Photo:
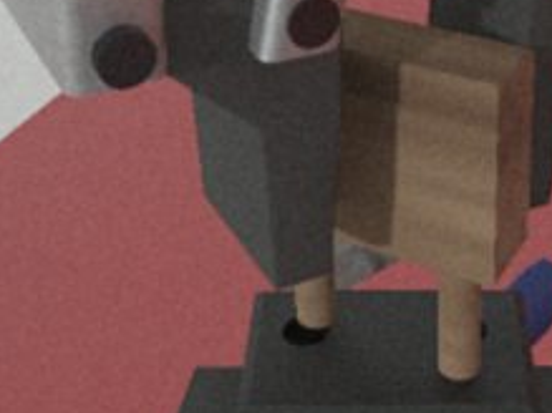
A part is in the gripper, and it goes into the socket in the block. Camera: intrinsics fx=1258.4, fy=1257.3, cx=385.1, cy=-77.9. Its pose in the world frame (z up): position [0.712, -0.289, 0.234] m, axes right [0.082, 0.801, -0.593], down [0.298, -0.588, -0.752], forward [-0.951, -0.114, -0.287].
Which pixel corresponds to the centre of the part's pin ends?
(386, 343)
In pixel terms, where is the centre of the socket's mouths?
(384, 330)
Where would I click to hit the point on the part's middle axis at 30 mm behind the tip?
(382, 90)
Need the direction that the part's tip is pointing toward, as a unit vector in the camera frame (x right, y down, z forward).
[0.01, 0.93, 0.38]
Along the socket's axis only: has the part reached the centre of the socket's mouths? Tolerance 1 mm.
yes
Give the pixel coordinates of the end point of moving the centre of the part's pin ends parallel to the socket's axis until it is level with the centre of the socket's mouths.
(386, 345)
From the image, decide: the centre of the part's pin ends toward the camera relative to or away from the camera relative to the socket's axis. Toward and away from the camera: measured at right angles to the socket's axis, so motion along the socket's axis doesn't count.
toward
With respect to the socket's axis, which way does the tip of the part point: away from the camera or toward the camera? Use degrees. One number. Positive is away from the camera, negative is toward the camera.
0
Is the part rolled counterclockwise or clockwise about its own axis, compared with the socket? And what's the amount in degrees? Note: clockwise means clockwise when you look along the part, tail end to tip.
clockwise, 27 degrees
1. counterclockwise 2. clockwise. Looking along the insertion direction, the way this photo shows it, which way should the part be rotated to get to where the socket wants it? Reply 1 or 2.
1
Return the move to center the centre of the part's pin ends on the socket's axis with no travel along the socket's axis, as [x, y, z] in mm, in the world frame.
[-2.3, 0.1, 0.1]
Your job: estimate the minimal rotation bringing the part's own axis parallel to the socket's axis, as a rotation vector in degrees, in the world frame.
[0, 0, 0]
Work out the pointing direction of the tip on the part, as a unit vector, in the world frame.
[-0.08, -0.58, -0.81]
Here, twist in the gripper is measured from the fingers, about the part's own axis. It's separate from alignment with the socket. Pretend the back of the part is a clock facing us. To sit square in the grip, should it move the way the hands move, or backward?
It should move the way the hands move, 31°.
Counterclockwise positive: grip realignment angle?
-31°
